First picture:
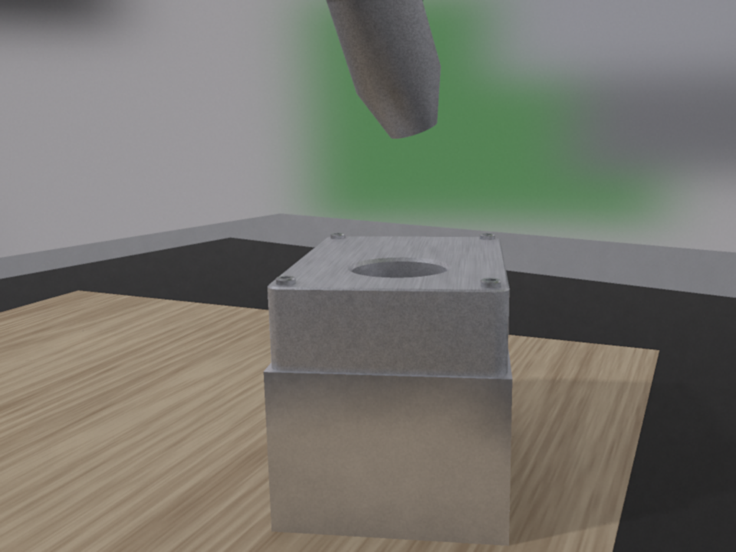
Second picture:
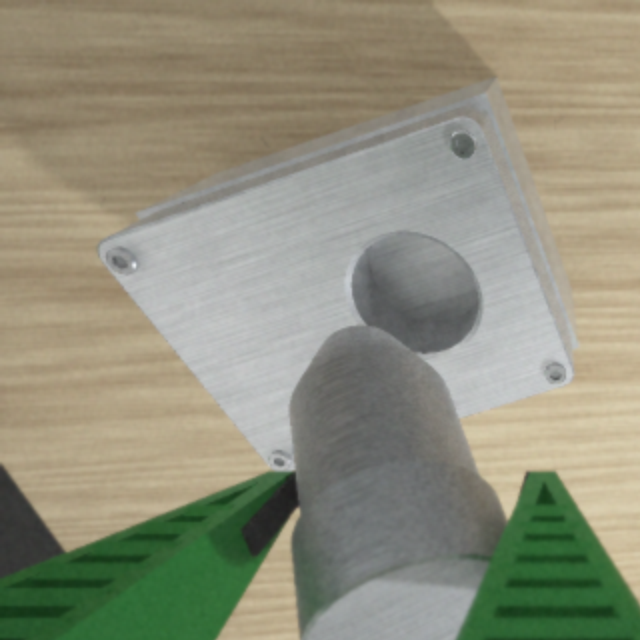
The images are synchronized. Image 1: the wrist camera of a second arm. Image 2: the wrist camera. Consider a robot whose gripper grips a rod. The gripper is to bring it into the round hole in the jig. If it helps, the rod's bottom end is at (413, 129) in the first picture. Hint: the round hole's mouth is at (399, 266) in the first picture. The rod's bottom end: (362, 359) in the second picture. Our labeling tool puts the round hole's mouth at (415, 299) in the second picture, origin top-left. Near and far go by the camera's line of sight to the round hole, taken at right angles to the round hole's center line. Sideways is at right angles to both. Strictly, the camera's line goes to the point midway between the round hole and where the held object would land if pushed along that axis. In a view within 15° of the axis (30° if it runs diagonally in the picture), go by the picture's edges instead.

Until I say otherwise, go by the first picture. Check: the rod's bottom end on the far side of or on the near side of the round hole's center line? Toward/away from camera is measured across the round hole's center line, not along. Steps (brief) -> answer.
The first picture: tip at (413, 129), round hole at (399, 266)
The second picture: tip at (362, 359), round hole at (415, 299)
Let g be the gap along the axis, d the offset away from the first picture's camera, and s the offset to the right in the first picture
s ≈ 5.2 mm
In the first picture it looks 45.4 mm out along the axis: 0.98 g + 0.2 d = 45.4
In the second picture it looks 15.9 mm out along the axis: 0.39 g + 0.73 d - 0.55 s = 15.9
Solving: g = 46.1 mm, d = 1.1 mm
So: far side

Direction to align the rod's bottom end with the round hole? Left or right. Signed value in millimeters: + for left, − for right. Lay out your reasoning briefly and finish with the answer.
Tip at (413, 129), round hole at (399, 266)
Gap along the axis ≈ 46.1 mm
Pushed straight in, it lands at (414, 266)
Its miss has a component of 15.2 px right
Scale that way ≈ 2.92 px/mm
Offset = 15.2 / 2.92 = 5.2 mm
So: 5.2

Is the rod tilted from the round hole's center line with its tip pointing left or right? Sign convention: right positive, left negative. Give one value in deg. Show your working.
Tip at (413, 129)
30 mm back along its center line: (386, 39)
If it were straight, that would be at (412, 34)
The difference has a component of 26.7 px left
At about 3.14 px/mm, that's 26.7 / 3.14 = 8.5 mm
Its rear end leans asin(8.5 / 30) = 16° that way, so its tip points right
So: 16

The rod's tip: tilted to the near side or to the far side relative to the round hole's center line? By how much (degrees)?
far side, 12°
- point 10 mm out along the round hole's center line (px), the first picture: (398, 238)
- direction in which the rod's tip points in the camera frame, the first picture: [0.31, 0.87, 0.37]
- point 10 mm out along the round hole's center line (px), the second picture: (409, 313)
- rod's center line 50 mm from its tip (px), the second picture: (406, 541)
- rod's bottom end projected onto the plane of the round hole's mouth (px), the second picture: (401, 283)
